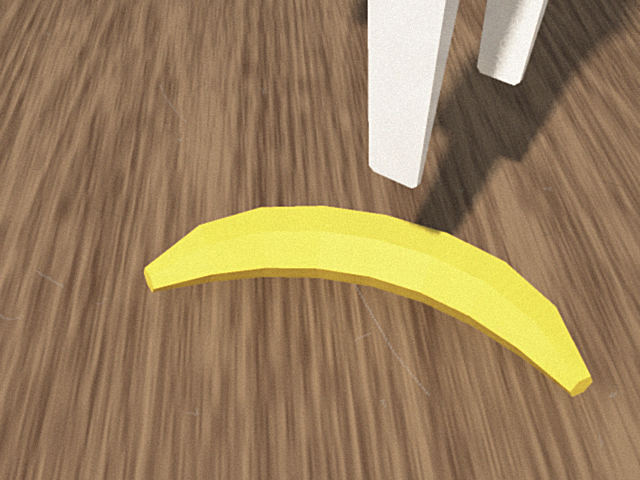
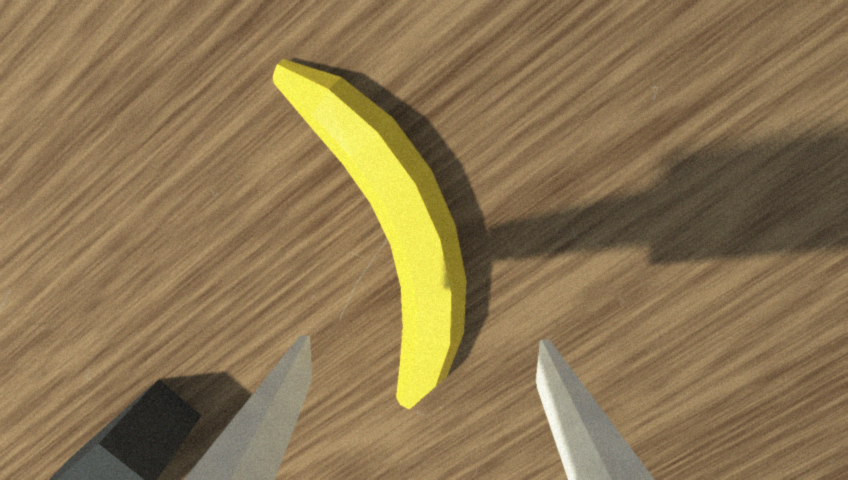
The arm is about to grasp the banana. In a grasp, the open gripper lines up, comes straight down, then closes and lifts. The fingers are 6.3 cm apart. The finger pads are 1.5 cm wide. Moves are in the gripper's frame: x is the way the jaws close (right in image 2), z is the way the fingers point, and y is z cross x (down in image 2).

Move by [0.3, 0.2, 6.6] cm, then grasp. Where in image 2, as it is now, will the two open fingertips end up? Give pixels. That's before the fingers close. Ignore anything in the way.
[354, 277] and [509, 279]

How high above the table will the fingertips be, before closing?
0.6 cm

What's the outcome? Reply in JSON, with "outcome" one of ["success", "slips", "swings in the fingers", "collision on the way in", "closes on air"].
{"outcome": "success"}
